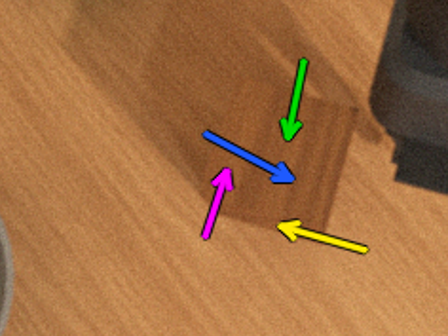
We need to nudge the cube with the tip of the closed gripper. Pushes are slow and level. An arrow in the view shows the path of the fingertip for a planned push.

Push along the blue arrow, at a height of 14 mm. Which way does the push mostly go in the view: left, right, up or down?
right

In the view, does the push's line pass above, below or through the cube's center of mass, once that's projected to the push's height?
Through it

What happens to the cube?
It slides along with almost no turn.
